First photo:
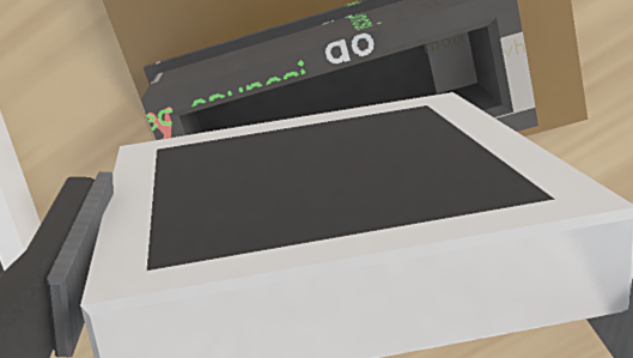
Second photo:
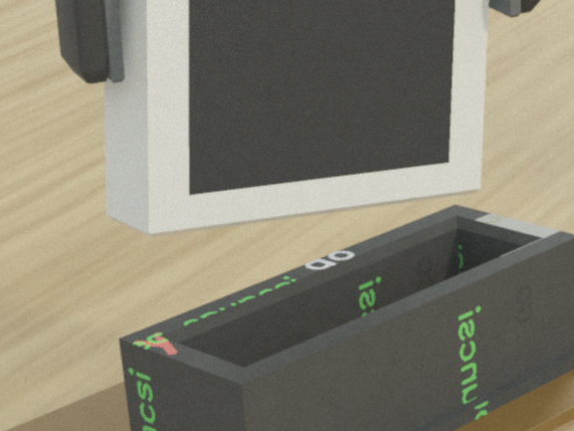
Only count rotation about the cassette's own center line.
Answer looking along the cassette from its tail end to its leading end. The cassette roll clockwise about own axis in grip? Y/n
no

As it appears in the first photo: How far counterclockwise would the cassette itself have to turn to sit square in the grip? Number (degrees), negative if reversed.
-10

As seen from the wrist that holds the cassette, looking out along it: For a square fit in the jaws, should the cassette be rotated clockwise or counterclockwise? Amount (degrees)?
10° clockwise
